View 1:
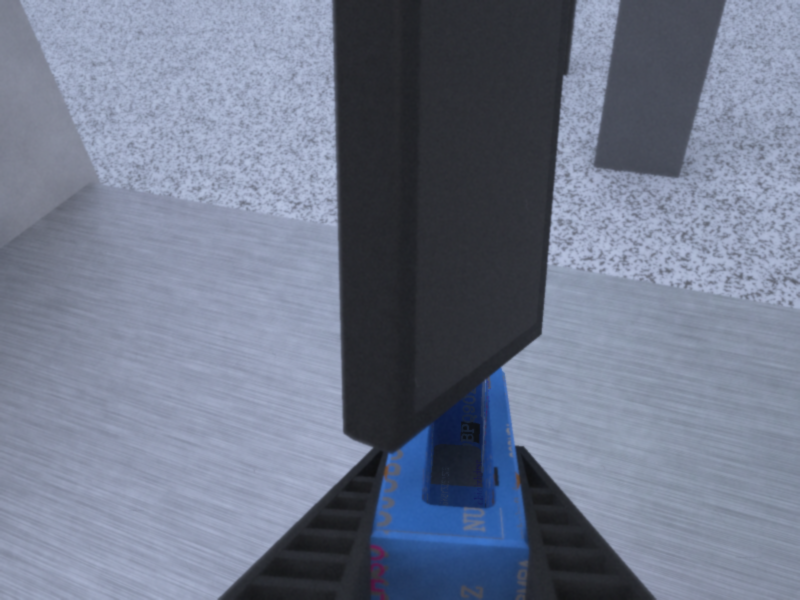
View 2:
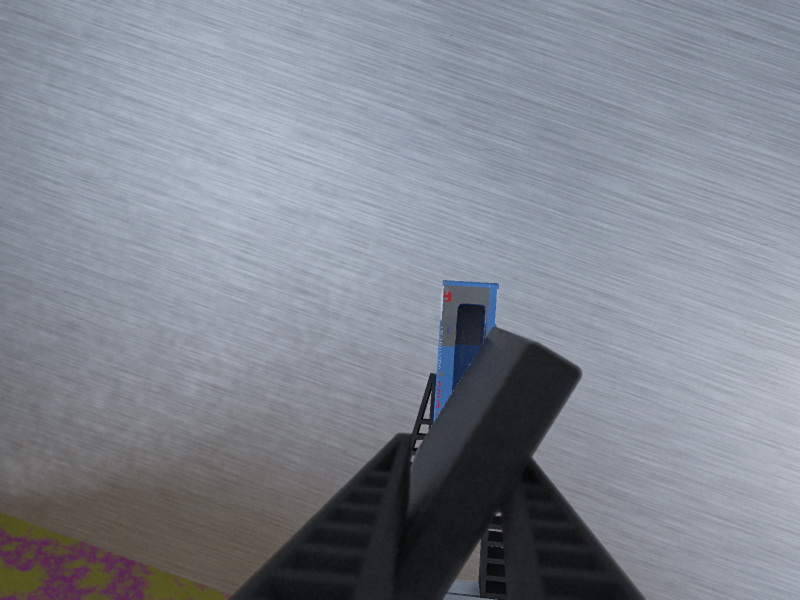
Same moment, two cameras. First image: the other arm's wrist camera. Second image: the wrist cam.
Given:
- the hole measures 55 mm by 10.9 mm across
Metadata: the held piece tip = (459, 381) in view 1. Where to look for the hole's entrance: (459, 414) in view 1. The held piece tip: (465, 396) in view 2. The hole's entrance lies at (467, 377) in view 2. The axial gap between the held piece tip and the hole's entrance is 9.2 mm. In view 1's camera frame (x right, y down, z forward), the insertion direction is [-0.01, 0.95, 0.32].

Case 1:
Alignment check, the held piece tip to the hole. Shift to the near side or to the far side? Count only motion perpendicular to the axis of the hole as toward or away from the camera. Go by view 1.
Far side
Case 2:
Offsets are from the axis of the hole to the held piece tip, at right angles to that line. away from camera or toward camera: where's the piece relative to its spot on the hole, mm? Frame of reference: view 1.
toward camera, 5.6 mm
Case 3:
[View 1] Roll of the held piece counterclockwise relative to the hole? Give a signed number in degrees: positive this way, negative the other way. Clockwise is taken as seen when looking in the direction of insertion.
-28
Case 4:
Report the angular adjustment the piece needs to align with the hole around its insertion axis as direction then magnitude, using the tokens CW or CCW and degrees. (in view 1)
CCW 28
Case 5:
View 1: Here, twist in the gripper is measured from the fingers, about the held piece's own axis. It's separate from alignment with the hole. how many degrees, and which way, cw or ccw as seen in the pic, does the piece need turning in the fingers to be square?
28° ccw
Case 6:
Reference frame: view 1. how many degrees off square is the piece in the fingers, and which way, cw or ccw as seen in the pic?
28° cw
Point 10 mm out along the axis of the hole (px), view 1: (461, 364)
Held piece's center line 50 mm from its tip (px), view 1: (471, 68)
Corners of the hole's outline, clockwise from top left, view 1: (436, 354), (485, 356), (496, 509), (419, 504)
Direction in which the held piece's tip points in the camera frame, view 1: [-0.01, 0.95, 0.32]
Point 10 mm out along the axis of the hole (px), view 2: (467, 380)
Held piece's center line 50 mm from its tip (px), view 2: (465, 419)
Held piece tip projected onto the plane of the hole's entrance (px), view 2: (465, 392)
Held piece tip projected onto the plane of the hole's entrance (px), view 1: (457, 429)
